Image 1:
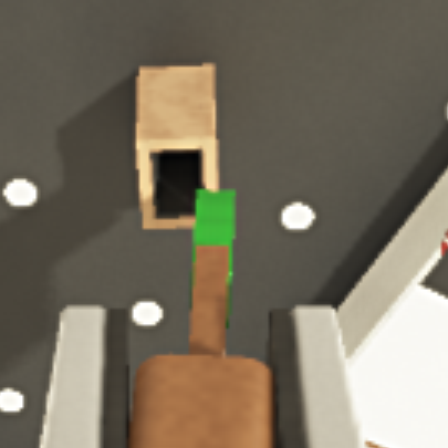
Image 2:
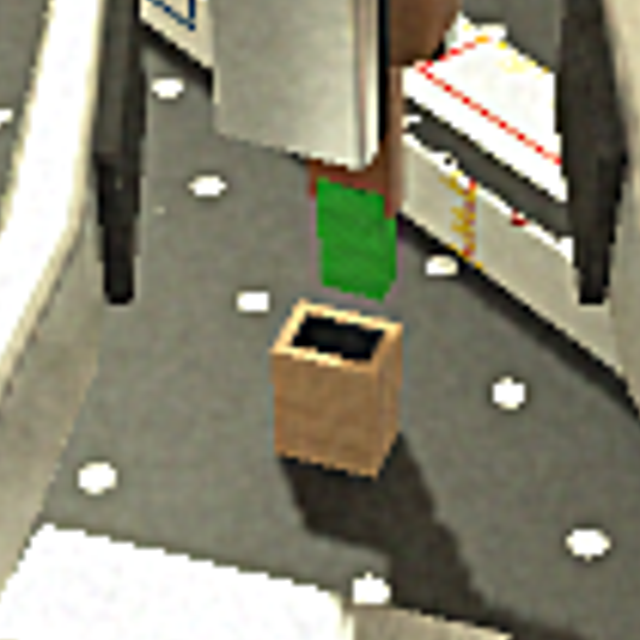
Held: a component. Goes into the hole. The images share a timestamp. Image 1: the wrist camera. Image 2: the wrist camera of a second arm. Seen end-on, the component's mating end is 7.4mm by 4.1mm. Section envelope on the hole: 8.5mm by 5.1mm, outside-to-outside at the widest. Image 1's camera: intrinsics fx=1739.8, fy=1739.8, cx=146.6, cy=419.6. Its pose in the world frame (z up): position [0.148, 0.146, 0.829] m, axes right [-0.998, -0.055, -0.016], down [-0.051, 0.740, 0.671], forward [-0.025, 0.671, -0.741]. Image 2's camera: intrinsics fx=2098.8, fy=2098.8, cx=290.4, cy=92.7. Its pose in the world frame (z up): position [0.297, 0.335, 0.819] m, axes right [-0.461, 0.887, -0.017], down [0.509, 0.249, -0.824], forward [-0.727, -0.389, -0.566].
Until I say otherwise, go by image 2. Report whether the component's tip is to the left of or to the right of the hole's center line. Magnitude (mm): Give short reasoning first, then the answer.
Tip at [358, 282], hole at [337, 337]
Gap along the axis ≈ 5.0 mm
Pushed straight in, it lands at [358, 317]
Its miss has a component of 21.6 px right
Scale that way ≈ 9.08 px/mm
Offset = 21.6 / 9.08 = 2.4 mm
Answer: Right, 2.4 mm
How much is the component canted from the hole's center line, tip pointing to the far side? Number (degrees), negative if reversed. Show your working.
Tip at [358, 282]
10 mm back along its center line: [357, 212]
If it were straight, that would be at [359, 209]
The difference has a component of 2.4 px to the near side
At about 5.74 px/mm, that's 2.4 / 5.74 = 0.4 mm
Its rear end leans asin(0.4 / 10) = 2° that way, so its tip points to the far side
Answer: 2
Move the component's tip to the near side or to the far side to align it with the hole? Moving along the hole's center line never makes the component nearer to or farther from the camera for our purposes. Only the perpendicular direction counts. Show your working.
Image 2: tip at [358, 282], hole at [337, 337]
Image 1: tip at [215, 216], hole at [178, 184]
Let g be the gap along the axis, d the offset away from image 2's camera, and s the offset to the right in image 2
s ≈ 2.4 mm
In image 2 it looks 6.0 mm out along the axis: 0.75 g + 0.66 d = 6.0
In image 1 it looks 4.1 mm across the axis (right is positive): 0.92 d + 0.38 s = 4.1
Solving: g = 5.0 mm, d = 3.5 mm
Answer: Near side
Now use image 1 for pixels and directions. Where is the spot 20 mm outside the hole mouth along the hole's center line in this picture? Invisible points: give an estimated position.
[177, 294]
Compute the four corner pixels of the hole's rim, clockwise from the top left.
[153, 153], [199, 151], [202, 214], [157, 216]
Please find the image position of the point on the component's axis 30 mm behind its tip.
[205, 395]
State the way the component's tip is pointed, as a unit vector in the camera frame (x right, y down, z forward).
[0.06, -0.67, 0.74]
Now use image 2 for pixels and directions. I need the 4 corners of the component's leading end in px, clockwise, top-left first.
[335, 262], [397, 279], [383, 302], [320, 285]
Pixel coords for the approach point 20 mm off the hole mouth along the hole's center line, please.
[336, 192]
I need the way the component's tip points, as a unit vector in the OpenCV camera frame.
[0.04, 0.80, 0.60]
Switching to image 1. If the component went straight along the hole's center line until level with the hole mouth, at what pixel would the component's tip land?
[214, 190]
